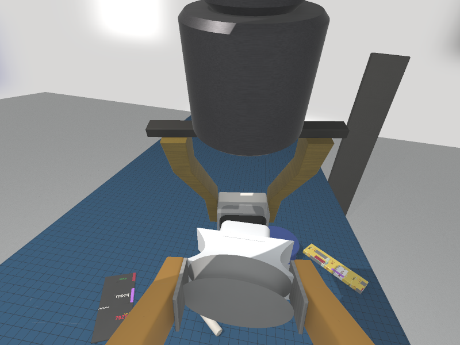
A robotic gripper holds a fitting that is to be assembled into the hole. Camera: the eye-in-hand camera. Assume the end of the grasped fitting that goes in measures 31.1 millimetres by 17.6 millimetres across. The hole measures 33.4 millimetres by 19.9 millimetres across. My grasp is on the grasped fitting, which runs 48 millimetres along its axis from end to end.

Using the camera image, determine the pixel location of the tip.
x=245, y=232
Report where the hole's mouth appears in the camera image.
x=242, y=225
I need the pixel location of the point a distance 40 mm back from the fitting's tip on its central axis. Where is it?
x=237, y=288
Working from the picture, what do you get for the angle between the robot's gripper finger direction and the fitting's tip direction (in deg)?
13°
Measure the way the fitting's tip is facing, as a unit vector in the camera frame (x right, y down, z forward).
[0.16, -0.50, 0.85]
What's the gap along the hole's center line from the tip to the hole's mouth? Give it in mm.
19.5 mm
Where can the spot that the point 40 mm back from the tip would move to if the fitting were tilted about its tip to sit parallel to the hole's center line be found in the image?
x=248, y=293
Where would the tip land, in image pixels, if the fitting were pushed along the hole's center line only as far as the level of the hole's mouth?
x=244, y=211
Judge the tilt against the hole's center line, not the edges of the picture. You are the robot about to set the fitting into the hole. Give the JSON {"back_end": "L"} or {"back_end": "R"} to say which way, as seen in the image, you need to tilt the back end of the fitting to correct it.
{"back_end": "R"}
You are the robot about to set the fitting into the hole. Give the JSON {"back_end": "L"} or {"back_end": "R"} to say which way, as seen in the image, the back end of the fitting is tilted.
{"back_end": "L"}
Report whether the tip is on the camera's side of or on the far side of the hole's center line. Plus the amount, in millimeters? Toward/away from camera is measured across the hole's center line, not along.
camera's side, 14.9 mm
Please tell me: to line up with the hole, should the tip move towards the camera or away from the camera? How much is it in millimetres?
away, 14.9 mm
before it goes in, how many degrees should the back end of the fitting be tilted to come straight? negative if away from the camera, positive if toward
-5°
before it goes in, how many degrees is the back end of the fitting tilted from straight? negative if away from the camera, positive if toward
+5°
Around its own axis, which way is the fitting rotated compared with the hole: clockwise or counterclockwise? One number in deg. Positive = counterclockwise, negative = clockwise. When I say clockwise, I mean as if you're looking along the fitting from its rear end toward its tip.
0
